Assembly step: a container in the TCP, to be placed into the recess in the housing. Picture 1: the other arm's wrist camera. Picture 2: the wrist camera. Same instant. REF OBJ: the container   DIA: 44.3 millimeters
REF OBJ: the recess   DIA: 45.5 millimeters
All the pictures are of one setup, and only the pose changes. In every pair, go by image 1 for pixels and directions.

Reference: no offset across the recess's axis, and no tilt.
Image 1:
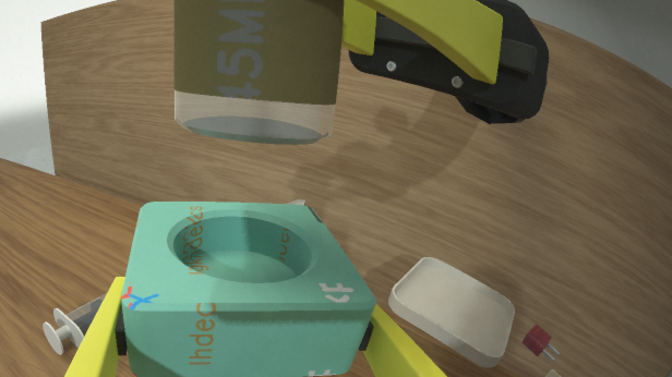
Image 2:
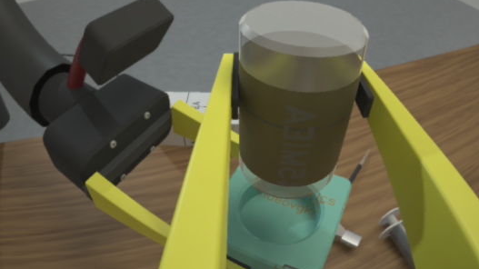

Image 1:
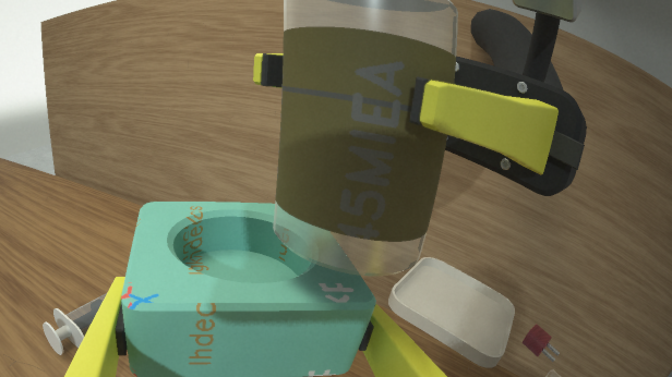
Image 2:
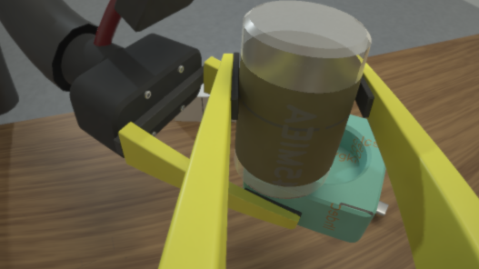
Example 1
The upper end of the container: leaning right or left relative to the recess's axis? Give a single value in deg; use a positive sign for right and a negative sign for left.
-2

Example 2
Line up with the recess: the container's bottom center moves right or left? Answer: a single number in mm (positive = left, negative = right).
31.3

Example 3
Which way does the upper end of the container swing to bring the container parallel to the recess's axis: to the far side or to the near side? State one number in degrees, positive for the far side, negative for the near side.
-2
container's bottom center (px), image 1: (346, 240)
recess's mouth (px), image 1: (243, 239)
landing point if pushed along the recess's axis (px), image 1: (339, 267)

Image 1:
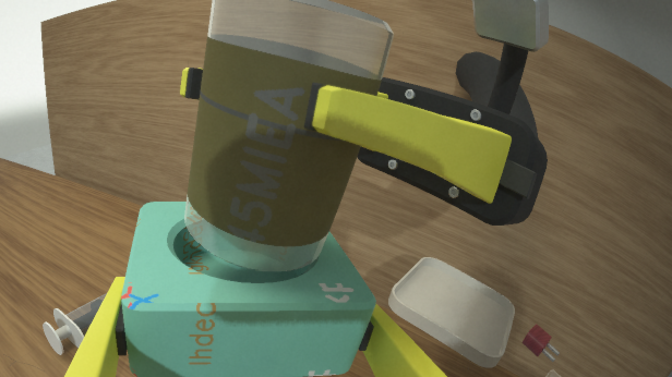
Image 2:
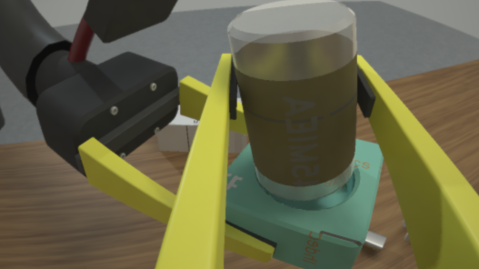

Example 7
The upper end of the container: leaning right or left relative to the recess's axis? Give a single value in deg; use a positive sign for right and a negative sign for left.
7

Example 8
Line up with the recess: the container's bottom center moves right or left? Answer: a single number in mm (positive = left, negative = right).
2.8

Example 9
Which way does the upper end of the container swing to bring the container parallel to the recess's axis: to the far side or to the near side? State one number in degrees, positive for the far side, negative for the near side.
7
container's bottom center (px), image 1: (253, 229)
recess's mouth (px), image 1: (243, 239)
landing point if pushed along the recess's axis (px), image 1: (252, 241)

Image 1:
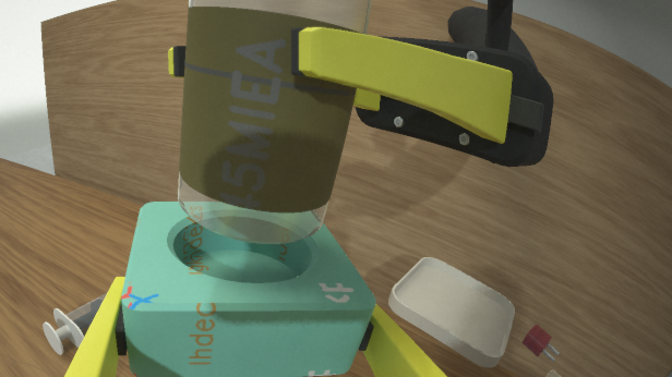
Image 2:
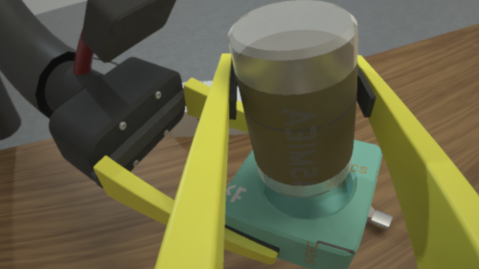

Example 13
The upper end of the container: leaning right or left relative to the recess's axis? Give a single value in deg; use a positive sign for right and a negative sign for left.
4

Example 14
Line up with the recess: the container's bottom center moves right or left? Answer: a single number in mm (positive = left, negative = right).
1.2

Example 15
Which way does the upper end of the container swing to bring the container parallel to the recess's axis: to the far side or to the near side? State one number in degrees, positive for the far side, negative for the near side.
4
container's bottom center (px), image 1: (250, 207)
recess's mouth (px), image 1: (243, 239)
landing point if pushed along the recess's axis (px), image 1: (247, 243)
